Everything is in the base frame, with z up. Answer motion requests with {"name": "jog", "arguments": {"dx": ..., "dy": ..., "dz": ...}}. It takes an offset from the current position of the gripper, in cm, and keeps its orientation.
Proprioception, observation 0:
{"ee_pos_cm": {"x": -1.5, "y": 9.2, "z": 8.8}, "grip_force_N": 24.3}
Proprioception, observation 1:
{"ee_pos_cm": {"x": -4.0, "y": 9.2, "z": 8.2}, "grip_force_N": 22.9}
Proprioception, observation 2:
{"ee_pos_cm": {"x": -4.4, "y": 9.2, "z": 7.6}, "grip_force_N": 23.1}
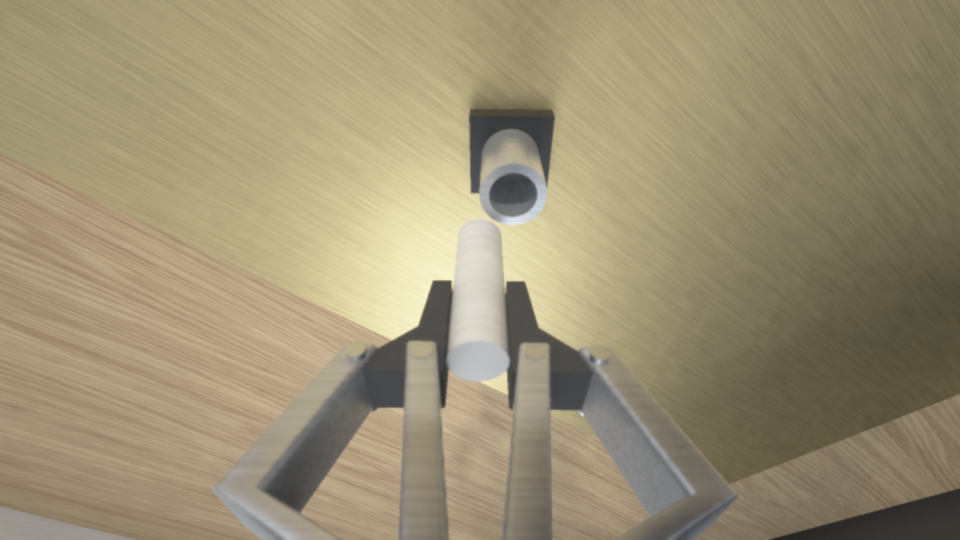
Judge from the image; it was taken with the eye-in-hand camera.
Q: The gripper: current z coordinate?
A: 7.6
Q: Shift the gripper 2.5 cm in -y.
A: {"name": "jog", "arguments": {"dx": 0.0, "dy": -2.5, "dz": 0.0}}
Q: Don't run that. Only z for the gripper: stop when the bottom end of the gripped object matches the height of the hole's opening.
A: {"name": "jog", "arguments": {"dx": 0.0, "dy": 0.0, "dz": -0.3}}
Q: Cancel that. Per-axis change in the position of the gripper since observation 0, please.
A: {"x": -2.9, "y": 0.0, "z": -1.2}
